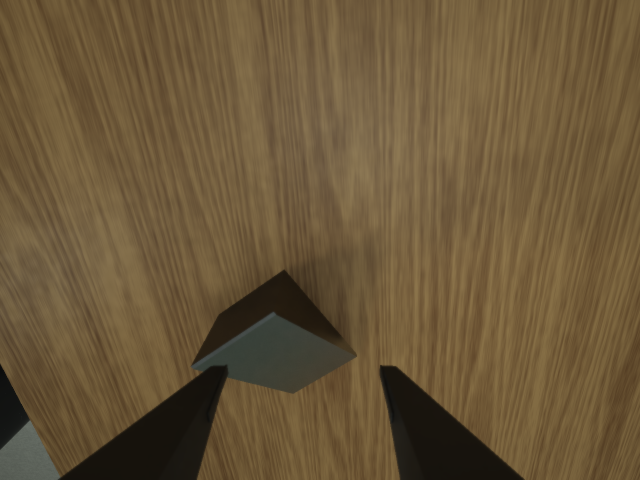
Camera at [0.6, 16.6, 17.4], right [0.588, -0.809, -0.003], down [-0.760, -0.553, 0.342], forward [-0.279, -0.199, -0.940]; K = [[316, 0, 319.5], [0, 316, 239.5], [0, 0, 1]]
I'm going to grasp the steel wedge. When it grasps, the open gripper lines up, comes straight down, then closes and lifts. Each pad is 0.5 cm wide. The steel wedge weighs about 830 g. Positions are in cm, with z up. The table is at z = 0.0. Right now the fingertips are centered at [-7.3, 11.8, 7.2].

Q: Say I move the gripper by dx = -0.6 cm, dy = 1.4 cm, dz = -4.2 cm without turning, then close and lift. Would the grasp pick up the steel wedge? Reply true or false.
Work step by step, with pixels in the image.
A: Open fingertips: [221, 305] and [337, 305]
Their height above the table: 3.0 cm
Way in: clear.
The fingers overlap it by 1.7 cm from their tips.
They meet a corner or a slope.
That's too steep for friction to hold.
Answer: false

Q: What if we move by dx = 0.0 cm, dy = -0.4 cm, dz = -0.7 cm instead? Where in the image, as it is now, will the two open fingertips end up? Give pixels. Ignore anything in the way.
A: [241, 361] and [384, 362]

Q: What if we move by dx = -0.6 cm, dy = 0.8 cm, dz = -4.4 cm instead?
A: [232, 308] and [346, 309]

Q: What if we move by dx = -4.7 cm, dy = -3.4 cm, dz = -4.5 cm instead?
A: [258, 391] and [360, 391]

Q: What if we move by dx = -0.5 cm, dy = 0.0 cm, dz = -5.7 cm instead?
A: [250, 303] and [356, 303]

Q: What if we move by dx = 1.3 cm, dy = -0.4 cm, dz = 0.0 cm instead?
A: [252, 351] and [407, 351]

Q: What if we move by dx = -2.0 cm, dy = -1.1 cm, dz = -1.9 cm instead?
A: [237, 378] and [363, 378]

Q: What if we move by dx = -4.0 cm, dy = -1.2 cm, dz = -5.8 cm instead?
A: [238, 350] and [337, 350]
